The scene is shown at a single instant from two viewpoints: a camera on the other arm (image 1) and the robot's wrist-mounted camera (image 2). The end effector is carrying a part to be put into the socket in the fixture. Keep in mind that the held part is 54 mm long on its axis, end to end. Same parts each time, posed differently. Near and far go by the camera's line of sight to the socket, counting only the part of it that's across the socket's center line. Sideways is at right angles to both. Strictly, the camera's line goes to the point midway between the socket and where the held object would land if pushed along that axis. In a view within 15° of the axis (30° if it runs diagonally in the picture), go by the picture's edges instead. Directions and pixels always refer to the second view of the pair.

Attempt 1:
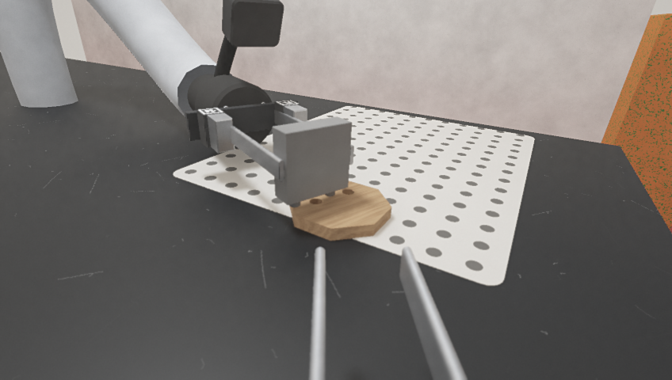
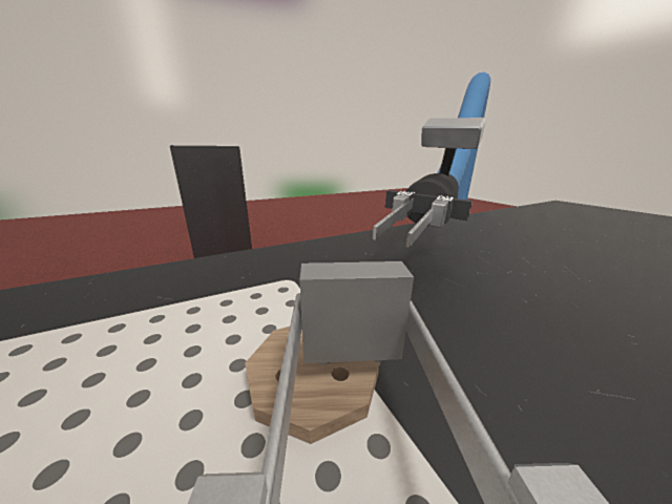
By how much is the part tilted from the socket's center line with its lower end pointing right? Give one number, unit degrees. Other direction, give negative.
0
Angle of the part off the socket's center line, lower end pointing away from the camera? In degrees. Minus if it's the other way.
0
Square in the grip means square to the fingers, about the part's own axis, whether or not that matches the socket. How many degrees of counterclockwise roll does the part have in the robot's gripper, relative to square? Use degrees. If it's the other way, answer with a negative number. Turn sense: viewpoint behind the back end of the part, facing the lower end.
2
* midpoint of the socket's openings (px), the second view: (312, 374)
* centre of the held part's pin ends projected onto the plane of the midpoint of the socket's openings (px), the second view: (350, 365)

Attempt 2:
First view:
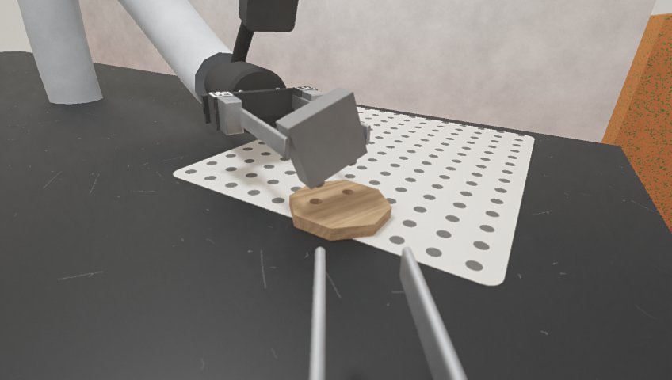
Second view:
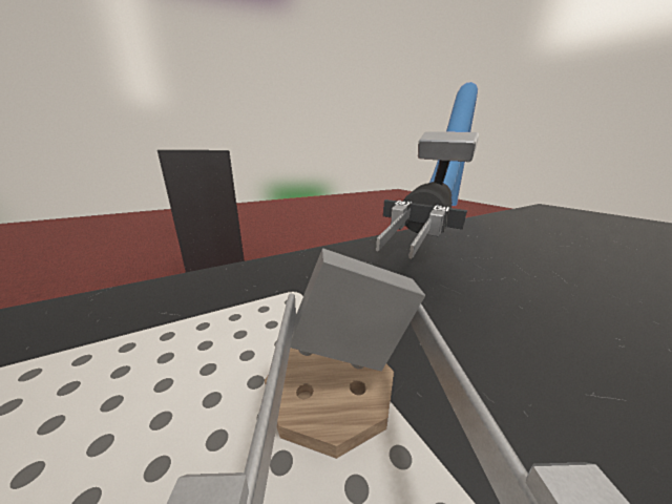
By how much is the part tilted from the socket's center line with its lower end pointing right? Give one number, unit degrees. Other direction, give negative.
-21
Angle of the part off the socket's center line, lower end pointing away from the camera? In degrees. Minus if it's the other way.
-3
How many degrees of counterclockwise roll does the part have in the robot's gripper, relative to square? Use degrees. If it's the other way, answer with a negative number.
2
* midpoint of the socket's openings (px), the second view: (331, 389)
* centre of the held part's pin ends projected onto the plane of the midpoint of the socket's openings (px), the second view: (330, 384)

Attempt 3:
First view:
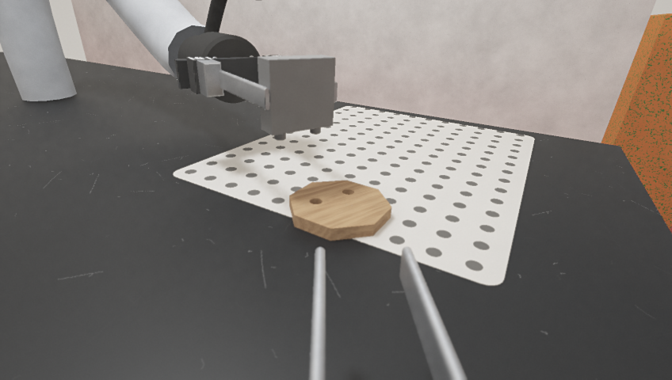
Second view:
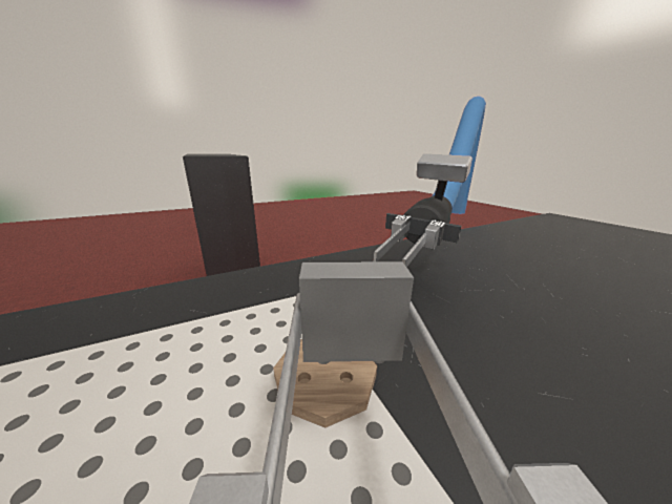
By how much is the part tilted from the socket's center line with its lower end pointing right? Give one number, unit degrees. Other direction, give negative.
0
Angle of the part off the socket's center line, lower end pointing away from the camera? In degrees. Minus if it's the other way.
0
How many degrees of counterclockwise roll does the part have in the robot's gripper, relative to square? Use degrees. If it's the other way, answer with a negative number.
0
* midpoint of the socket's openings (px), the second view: (325, 377)
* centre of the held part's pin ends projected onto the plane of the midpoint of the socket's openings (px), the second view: (348, 412)

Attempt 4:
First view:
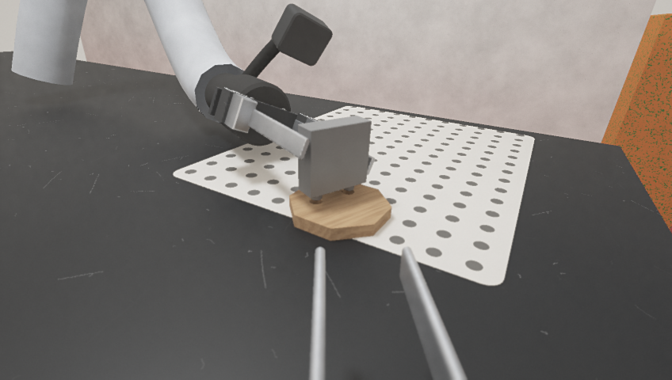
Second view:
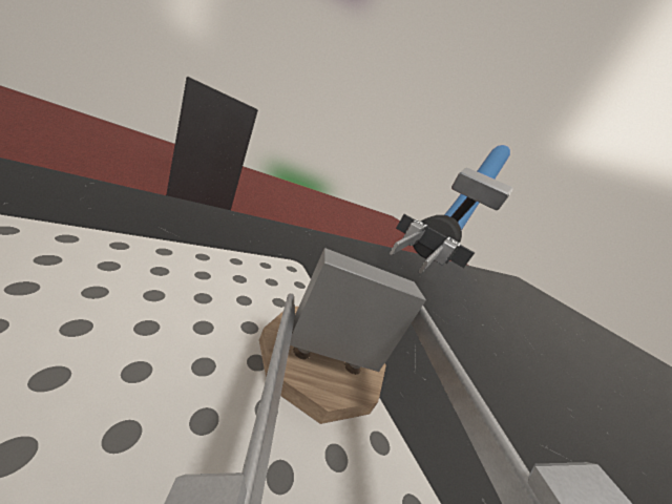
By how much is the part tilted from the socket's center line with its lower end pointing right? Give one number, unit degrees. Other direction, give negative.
0
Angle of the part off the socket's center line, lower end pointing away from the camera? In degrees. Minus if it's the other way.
0
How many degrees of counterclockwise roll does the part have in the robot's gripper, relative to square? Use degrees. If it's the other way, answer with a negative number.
0
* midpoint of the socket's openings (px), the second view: (327, 359)
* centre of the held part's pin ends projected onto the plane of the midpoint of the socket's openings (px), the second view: (327, 358)

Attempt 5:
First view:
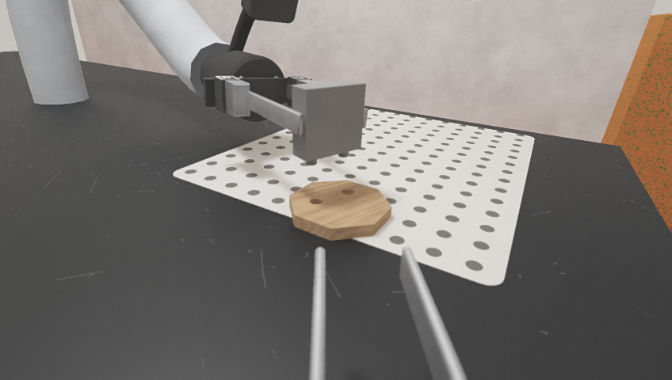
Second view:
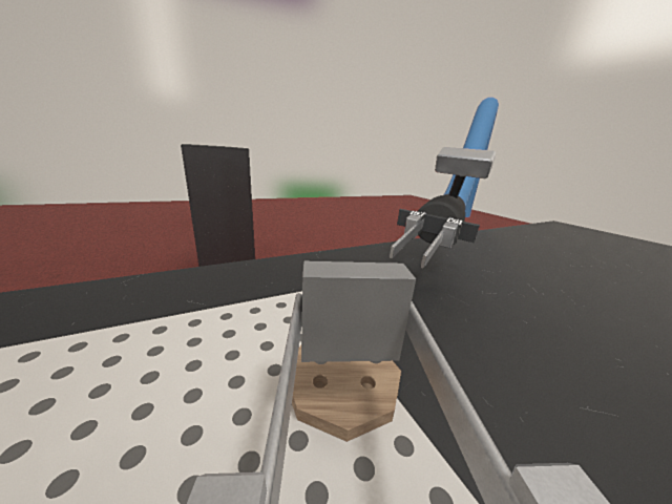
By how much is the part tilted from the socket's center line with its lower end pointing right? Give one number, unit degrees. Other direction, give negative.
0
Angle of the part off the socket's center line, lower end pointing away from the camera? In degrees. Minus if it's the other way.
0
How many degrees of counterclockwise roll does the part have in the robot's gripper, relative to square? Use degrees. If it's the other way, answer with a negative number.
3
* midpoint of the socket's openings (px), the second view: (344, 381)
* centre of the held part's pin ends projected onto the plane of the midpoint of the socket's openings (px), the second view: (344, 393)
